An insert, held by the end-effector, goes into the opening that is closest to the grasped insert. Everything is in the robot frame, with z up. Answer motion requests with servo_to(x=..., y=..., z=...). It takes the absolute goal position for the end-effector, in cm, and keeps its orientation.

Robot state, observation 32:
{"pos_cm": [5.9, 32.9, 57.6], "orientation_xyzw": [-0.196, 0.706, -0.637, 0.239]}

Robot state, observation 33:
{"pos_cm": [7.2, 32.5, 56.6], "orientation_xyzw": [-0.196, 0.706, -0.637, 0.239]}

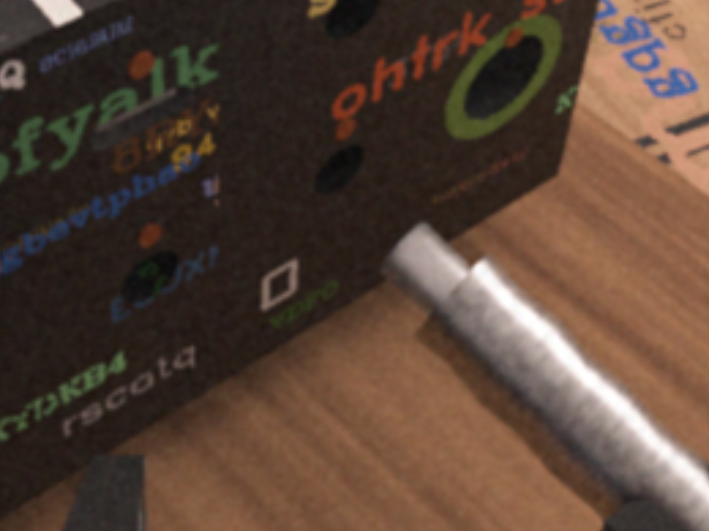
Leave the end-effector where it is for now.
servo_to(x=7.2, y=32.5, z=56.6)
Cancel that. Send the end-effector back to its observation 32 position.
servo_to(x=5.9, y=32.9, z=57.6)
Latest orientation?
[-0.196, 0.706, -0.637, 0.239]
